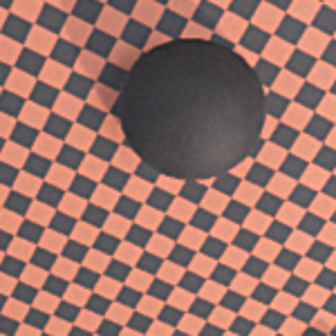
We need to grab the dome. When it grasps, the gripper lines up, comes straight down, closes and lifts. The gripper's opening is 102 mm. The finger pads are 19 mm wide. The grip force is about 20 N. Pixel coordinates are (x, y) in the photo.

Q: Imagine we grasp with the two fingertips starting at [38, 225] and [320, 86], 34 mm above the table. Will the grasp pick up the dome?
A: No.
